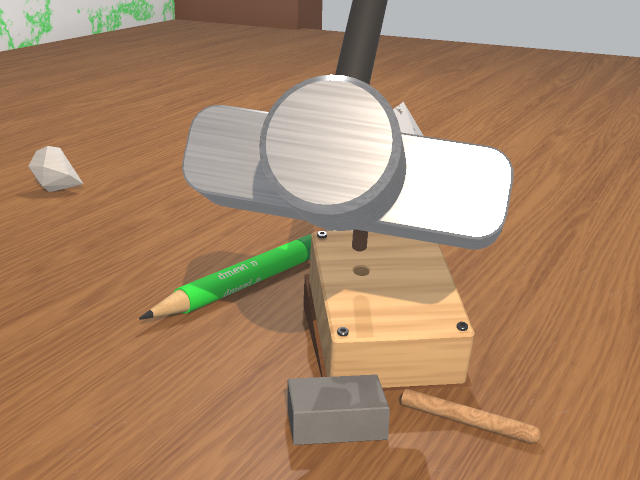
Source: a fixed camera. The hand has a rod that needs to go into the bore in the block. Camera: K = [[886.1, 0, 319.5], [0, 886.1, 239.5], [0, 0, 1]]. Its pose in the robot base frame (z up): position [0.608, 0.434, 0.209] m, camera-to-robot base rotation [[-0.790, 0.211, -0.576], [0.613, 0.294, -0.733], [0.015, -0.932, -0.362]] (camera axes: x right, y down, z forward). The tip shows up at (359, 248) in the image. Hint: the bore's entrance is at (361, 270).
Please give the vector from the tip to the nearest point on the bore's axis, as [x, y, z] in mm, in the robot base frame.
[-1.9, 1.1, 0.0]
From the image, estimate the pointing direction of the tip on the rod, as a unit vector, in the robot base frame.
[-0.15, -0.23, -0.96]
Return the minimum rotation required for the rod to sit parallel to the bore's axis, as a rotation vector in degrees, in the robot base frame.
[2, -2, 0]
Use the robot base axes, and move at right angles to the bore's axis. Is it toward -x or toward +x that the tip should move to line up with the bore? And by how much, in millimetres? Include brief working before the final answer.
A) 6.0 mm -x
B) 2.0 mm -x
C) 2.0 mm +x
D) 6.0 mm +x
Move to the right ≈ 2.2 mm, along [-0.74, 0.67, -0.05]
Move away from the viewer ≈ 0.5 mm, along [-0.66, -0.71, 0.23]
x: 2.2 × -0.74 + 0.5 × -0.66 = -2.0 mm
So: B
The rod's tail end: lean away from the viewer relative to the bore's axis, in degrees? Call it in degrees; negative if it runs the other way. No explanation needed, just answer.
-2
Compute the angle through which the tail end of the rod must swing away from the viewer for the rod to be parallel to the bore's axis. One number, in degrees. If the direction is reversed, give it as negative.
2
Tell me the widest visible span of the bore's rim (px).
16 px
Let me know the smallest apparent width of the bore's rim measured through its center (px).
9 px
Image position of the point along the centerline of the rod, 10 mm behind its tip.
(360, 232)
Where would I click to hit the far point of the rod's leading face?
(359, 244)
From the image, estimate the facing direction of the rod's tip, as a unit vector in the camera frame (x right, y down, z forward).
[-0.04, 0.80, 0.60]
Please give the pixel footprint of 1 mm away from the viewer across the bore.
1.1
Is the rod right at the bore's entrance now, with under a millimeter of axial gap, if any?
no
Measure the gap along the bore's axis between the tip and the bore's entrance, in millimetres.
14.3 mm
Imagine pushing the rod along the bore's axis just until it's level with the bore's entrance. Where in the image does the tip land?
(357, 270)
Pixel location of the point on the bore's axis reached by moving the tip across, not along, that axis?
(363, 247)
